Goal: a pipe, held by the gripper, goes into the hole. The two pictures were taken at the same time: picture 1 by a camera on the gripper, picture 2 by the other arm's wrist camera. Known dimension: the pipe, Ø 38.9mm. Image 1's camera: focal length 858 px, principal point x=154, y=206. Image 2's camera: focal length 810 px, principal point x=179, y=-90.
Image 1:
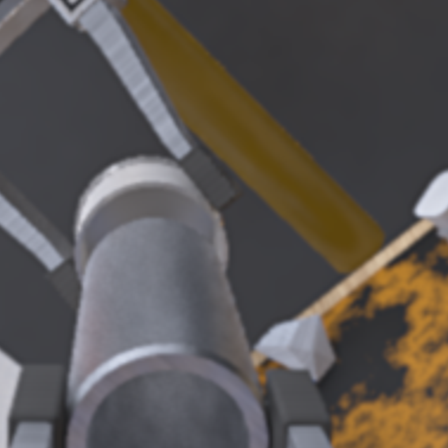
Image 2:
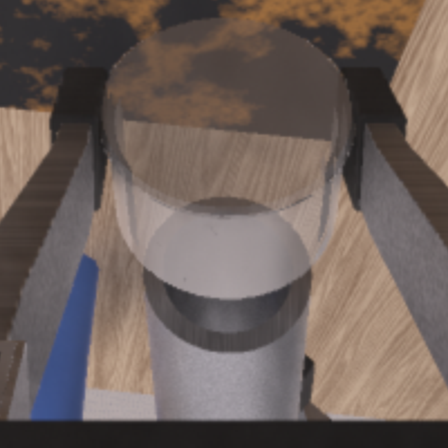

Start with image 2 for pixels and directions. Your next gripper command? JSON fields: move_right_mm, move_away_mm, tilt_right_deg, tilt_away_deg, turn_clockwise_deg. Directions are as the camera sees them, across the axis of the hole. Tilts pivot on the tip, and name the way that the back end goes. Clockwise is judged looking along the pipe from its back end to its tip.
{"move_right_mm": -0.4, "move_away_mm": 0.0, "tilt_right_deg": 0, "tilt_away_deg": 0, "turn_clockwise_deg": 0}
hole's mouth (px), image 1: x=151, y=255
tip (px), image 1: x=154, y=286
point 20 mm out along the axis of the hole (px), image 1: x=152, y=278
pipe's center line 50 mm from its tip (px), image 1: x=161, y=366
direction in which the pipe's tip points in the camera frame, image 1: [-0.03, -0.26, 0.96]
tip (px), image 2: x=226, y=268
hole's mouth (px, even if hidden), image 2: x=225, y=193
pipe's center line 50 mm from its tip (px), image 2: x=226, y=378
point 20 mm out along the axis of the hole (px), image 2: x=225, y=250
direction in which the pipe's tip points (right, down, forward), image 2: [-0.03, -0.83, -0.56]
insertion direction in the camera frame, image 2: [-0.03, -0.83, -0.56]
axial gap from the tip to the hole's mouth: 27.0 mm
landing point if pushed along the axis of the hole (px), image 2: x=227, y=193
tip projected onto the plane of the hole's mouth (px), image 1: x=152, y=254
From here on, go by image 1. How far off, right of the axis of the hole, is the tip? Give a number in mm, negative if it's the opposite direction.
0.3
